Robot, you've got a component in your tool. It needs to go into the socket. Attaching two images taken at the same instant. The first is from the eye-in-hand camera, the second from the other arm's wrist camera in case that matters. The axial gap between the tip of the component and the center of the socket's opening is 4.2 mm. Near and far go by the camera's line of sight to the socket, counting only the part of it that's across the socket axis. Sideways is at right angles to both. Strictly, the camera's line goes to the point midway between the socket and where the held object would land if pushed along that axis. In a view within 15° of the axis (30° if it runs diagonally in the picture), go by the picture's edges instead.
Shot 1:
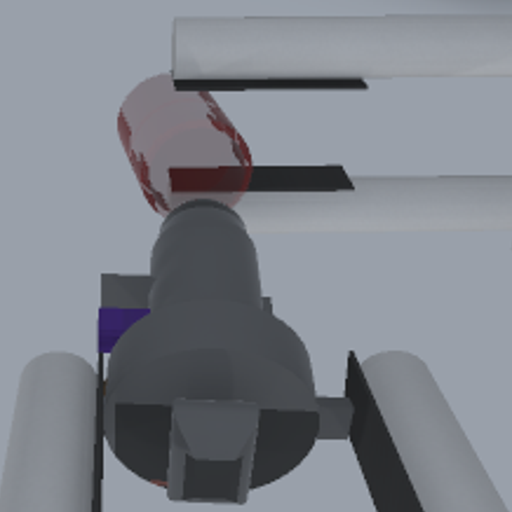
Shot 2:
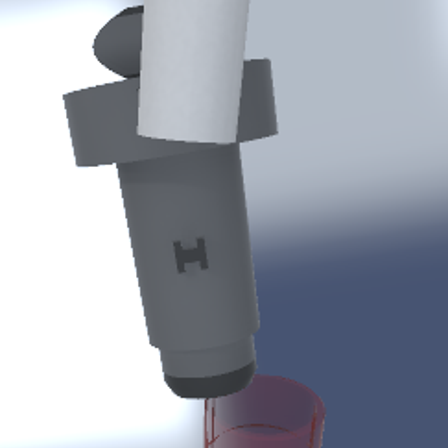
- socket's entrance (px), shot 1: [197, 174]
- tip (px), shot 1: [202, 229]
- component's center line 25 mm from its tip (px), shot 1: [206, 320]
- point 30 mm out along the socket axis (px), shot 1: [242, 251]
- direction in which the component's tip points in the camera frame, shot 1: [0.05, -0.61, 0.79]
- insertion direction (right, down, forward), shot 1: [-0.15, -0.47, 0.87]
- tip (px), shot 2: [211, 384]
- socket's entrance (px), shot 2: [264, 404]
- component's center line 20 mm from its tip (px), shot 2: [194, 267]
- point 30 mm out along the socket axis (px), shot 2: [276, 236]
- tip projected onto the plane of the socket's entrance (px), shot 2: [211, 405]
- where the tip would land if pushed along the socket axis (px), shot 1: [197, 219]
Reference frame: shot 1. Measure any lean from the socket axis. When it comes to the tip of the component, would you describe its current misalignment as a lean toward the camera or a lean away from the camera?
Toward
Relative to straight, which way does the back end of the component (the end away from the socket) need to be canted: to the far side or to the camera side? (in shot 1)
Camera side
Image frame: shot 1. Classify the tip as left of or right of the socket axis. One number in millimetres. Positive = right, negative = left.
-4.0
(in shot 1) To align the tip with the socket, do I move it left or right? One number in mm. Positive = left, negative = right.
-4.0
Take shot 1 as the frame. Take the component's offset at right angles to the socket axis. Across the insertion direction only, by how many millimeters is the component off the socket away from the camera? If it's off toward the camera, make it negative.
+8.3 mm
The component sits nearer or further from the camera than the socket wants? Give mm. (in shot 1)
Further, 8.3 mm.
